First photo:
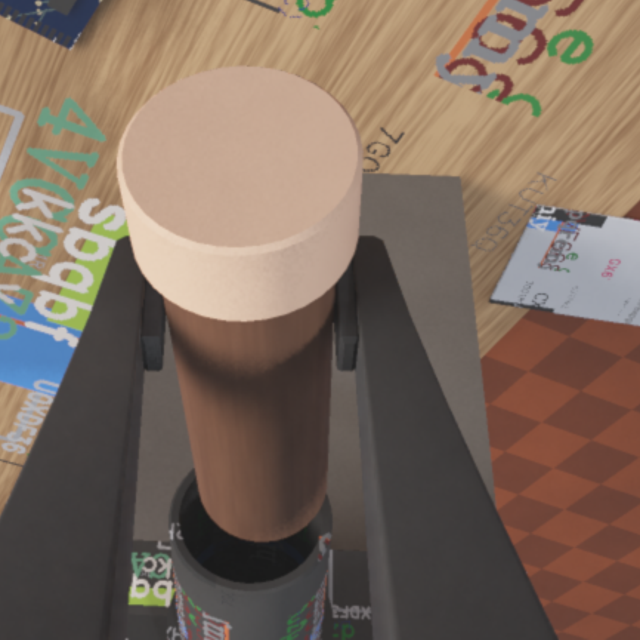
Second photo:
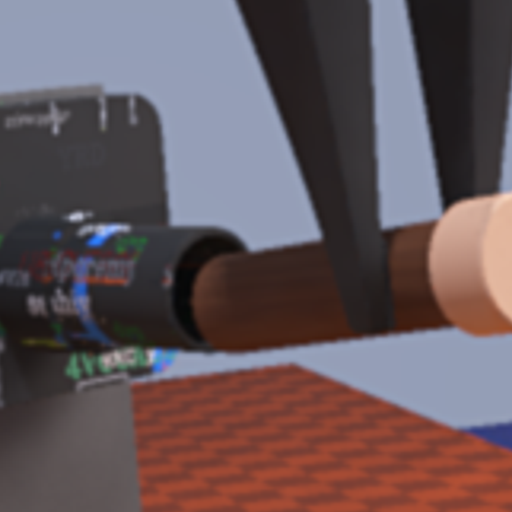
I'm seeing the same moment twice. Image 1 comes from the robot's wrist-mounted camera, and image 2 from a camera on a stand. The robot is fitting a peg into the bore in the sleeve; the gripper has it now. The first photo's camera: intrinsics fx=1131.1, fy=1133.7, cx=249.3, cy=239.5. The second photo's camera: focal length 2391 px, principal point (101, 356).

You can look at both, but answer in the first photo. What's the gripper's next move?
Tilt the peg's rear end 2° to the right and 7° away from the viewer, pivoting on its tip. Shift the peg 2 mm to the left and 3 mm toward the viewer. Then slide it straight in.
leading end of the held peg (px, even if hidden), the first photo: (263, 485)
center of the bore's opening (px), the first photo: (250, 516)
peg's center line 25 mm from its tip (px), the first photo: (257, 400)
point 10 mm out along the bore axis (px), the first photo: (250, 478)
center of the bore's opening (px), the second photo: (213, 290)
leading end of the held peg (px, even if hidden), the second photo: (223, 306)
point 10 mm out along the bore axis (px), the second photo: (250, 291)
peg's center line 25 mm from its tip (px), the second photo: (320, 292)
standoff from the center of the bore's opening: 4 mm
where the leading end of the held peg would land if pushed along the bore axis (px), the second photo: (208, 305)
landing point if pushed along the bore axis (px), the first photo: (262, 500)
